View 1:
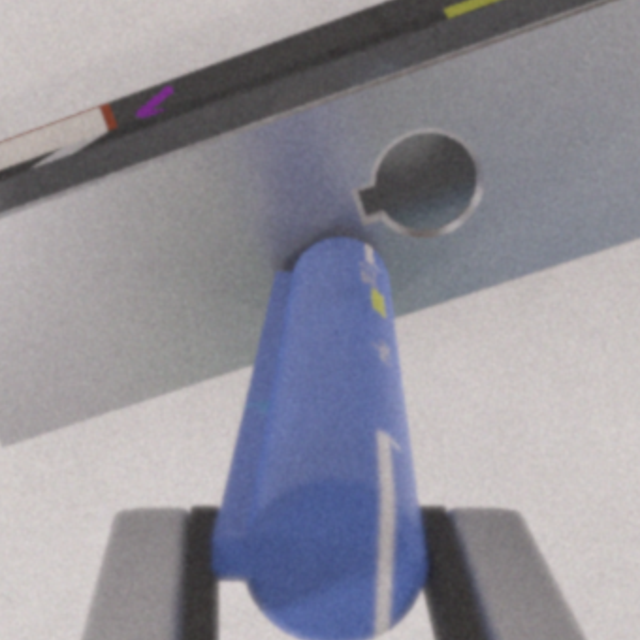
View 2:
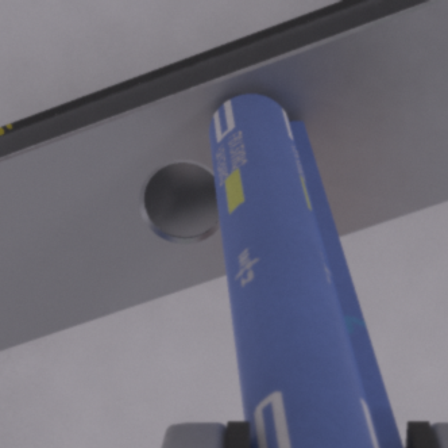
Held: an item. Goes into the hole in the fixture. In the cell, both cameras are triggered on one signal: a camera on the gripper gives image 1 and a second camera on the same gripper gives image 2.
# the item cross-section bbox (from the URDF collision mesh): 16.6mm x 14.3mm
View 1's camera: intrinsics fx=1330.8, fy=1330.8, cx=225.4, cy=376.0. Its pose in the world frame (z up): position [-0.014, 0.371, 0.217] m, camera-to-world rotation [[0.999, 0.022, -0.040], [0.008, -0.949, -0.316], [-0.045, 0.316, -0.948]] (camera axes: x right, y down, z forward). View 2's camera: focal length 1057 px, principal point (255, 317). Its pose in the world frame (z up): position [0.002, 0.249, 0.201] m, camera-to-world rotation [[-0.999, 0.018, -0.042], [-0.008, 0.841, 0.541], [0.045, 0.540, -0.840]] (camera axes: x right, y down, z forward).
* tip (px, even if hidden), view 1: (340, 283)
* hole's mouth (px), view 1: (426, 184)
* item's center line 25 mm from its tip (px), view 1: (339, 327)
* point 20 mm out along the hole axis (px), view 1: (447, 230)
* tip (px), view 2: (249, 130)
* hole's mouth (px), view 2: (183, 202)
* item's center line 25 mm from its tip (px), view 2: (262, 196)
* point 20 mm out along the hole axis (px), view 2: (176, 242)
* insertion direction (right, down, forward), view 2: [0.00, -0.43, 0.90]
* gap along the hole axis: 0.003 m
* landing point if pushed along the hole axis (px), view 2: (249, 126)
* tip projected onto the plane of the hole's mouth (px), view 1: (338, 277)
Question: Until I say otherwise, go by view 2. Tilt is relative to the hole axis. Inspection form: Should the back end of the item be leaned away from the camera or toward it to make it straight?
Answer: The back end should be leaned 8° toward the camera.
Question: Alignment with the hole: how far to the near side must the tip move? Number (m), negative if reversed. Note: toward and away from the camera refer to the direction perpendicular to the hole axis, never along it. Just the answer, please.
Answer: -0.016
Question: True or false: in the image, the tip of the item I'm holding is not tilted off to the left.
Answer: False
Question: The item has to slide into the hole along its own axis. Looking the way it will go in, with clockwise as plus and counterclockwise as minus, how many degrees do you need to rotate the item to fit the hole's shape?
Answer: -20°
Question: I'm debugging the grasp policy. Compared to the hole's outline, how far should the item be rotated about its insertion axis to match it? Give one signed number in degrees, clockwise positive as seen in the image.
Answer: -20°
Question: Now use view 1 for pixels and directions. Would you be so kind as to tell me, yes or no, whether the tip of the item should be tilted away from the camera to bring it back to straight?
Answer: No
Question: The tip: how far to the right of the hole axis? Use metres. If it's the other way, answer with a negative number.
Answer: -0.016
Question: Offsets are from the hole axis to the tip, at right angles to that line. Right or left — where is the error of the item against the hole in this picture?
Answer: Left
